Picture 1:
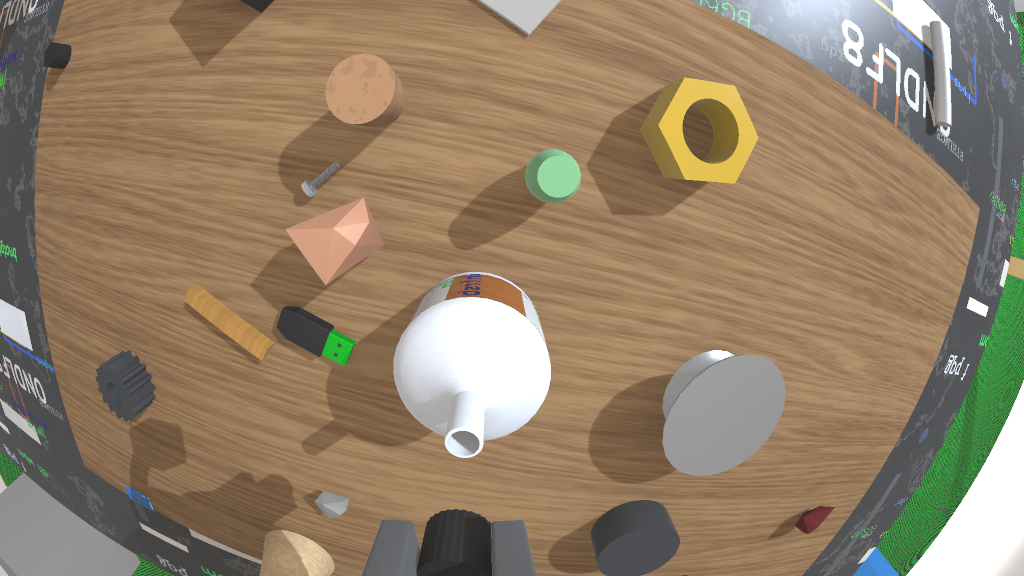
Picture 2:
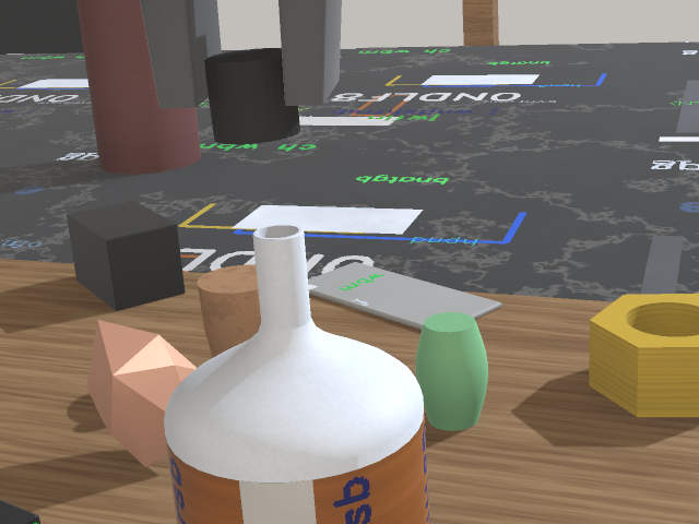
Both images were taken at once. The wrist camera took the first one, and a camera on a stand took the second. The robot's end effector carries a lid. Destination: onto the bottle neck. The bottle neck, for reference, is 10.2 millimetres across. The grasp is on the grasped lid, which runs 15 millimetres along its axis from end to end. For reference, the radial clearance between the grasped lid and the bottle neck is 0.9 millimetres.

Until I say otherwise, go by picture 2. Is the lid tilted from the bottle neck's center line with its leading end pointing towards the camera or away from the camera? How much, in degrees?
towards, 1 degree

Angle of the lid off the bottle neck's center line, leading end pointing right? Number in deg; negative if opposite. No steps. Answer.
1

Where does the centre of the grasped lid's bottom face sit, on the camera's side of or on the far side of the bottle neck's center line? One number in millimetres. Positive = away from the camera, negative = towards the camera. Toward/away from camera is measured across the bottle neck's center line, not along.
-10

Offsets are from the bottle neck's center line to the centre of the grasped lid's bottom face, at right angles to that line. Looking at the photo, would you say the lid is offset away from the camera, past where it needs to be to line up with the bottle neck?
No
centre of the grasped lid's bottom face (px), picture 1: (460, 531)
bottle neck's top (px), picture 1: (463, 443)
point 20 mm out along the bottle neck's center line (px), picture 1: (457, 496)
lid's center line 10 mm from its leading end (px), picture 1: (456, 564)
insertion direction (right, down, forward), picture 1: [-0.01, -0.28, 0.96]
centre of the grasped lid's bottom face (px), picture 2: (257, 134)
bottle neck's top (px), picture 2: (278, 231)
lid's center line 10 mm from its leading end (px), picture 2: (251, 80)
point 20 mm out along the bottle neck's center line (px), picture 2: (269, 133)
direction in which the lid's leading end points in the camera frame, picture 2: [0.09, 0.94, 0.31]
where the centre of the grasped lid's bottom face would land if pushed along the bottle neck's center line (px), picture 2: (268, 247)
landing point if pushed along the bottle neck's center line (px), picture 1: (465, 471)

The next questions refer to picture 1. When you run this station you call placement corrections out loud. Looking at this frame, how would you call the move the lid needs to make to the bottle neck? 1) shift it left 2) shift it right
1

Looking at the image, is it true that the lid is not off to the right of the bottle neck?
No
